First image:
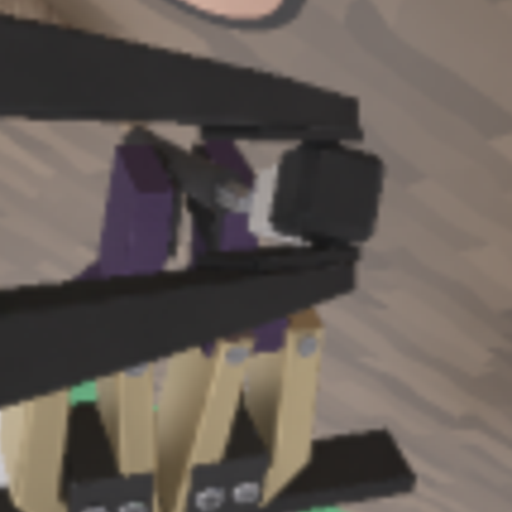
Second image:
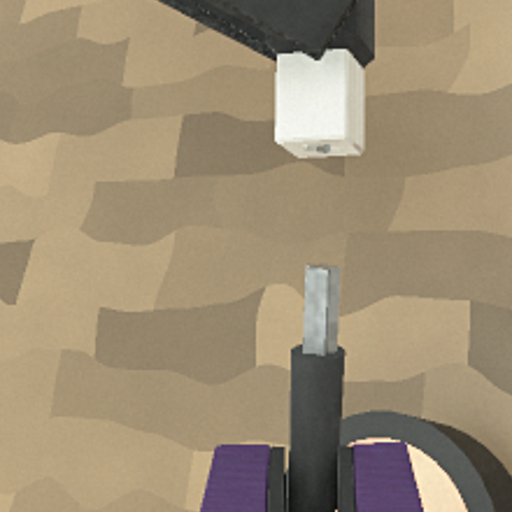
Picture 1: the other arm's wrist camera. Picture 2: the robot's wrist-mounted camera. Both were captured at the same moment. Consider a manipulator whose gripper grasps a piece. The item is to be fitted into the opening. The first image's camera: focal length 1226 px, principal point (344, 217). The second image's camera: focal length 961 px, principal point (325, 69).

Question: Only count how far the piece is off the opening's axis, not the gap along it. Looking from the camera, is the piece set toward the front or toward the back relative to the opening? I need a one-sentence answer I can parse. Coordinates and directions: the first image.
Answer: It is set toward the back.
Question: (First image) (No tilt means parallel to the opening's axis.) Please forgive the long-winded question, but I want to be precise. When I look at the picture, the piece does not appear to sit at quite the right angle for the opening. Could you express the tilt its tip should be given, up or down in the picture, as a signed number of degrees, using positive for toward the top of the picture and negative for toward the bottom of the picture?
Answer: +17.6°
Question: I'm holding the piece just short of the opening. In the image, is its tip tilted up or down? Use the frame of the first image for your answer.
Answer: Down
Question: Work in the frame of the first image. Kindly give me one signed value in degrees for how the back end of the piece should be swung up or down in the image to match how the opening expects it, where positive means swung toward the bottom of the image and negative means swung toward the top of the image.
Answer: +17.6°
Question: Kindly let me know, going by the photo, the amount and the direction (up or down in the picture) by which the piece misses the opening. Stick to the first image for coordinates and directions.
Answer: Up, 1.9 mm
